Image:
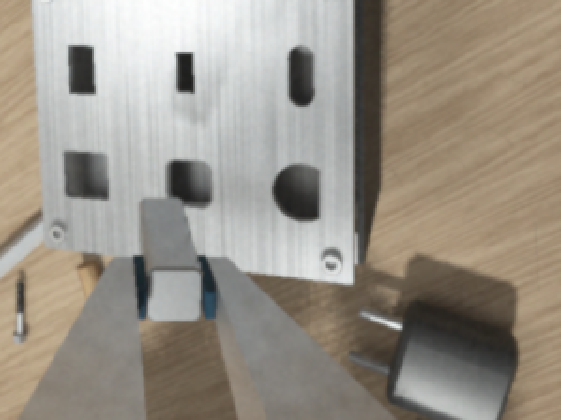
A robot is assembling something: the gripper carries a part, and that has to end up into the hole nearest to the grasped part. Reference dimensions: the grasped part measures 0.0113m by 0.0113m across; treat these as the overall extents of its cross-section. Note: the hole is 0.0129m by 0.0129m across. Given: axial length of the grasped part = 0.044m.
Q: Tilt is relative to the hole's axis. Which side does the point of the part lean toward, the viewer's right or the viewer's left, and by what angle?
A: The viewer's left, 22°
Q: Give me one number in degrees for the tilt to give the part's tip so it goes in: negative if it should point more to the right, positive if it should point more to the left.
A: -22°
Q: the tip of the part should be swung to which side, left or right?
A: right
